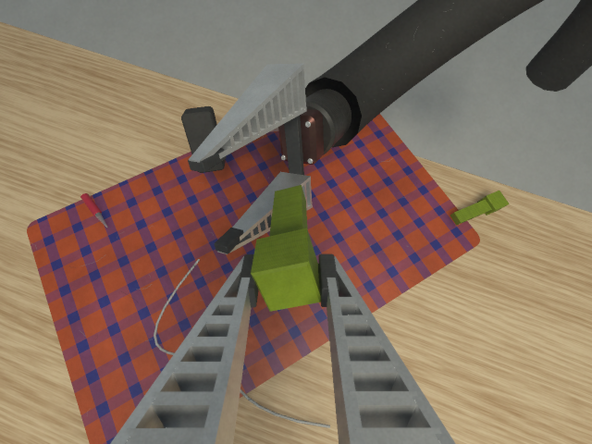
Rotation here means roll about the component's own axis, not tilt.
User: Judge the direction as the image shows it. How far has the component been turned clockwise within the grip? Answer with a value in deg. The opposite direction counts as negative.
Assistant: -15
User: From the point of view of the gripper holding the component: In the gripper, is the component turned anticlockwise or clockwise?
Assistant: Anticlockwise
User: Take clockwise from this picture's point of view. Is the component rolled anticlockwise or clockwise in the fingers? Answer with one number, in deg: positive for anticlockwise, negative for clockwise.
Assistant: 15
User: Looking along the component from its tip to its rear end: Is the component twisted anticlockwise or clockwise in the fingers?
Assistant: Clockwise
